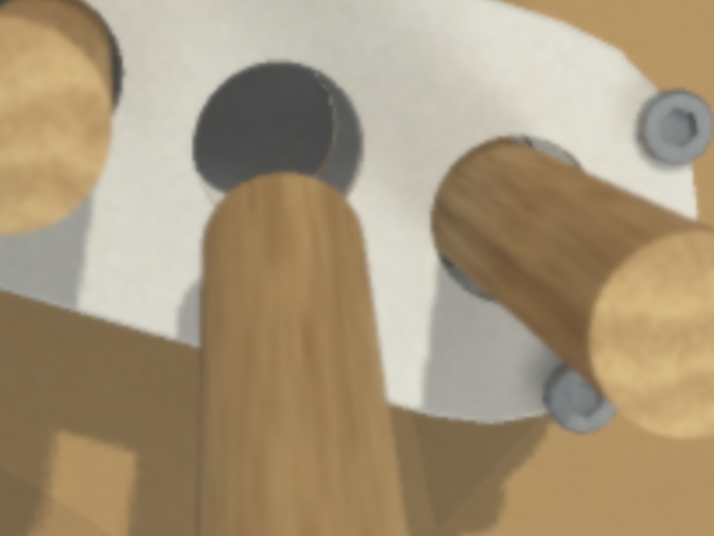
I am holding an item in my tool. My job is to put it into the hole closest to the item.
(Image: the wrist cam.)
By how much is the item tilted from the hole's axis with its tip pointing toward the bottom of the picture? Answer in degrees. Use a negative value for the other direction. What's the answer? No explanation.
-18.2

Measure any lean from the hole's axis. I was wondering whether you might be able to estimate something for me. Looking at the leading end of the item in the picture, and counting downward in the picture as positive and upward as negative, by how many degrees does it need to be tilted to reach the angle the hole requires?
+18.2°

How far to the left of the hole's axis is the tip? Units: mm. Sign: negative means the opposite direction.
1

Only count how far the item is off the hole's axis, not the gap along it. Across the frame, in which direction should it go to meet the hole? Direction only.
right

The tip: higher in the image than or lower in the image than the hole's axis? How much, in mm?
6 mm lower

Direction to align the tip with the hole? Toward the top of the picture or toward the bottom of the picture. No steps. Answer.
Up

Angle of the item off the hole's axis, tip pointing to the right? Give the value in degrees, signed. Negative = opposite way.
3.0

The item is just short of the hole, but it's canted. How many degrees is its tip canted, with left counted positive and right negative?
-3.0°

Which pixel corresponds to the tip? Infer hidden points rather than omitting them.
(283, 248)

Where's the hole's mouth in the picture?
(278, 148)

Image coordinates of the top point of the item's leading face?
(284, 173)

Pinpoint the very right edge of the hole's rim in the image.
(364, 147)

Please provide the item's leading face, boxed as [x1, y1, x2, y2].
[201, 173, 365, 320]

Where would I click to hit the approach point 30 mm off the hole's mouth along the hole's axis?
(315, 189)

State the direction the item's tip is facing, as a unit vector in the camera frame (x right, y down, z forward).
[0.01, -0.48, 0.88]

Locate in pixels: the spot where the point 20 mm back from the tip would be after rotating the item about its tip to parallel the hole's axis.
(309, 292)

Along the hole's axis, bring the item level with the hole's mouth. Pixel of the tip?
(265, 218)
